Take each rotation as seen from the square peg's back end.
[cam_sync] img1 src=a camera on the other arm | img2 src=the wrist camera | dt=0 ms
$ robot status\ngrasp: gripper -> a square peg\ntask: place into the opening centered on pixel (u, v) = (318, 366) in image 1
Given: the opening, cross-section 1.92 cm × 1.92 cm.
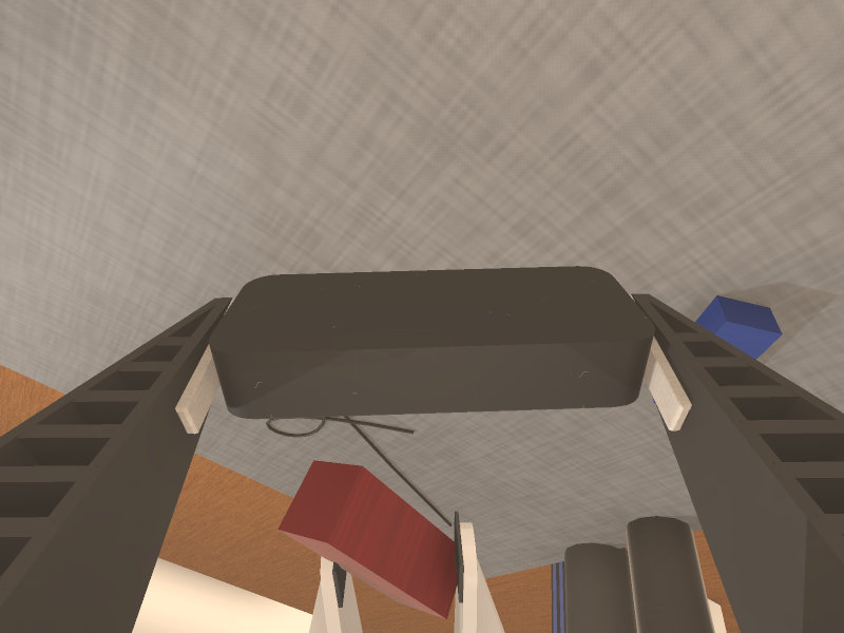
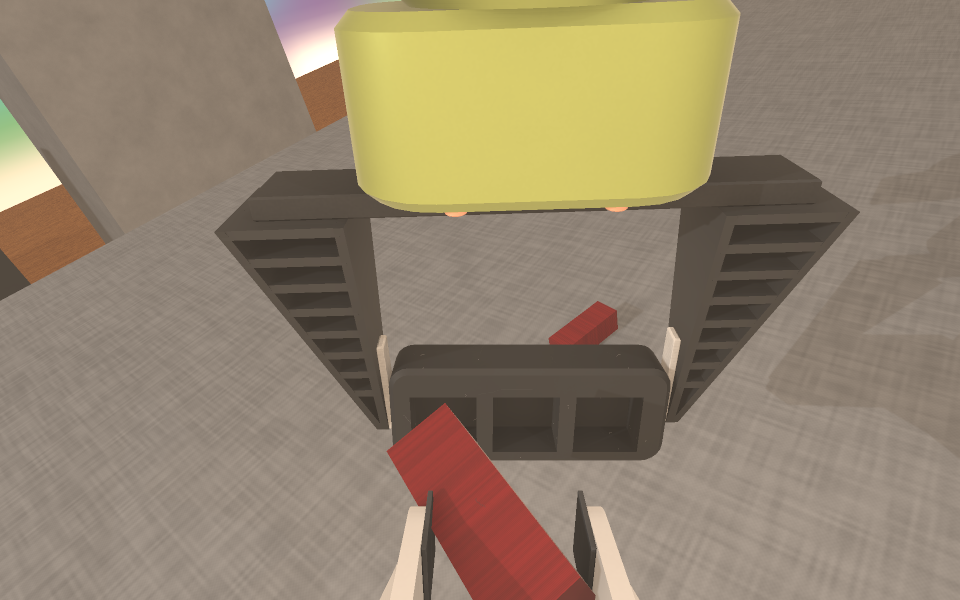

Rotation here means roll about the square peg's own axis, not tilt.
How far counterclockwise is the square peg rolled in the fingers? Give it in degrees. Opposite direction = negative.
+26
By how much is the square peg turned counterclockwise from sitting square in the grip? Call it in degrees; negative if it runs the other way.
+26
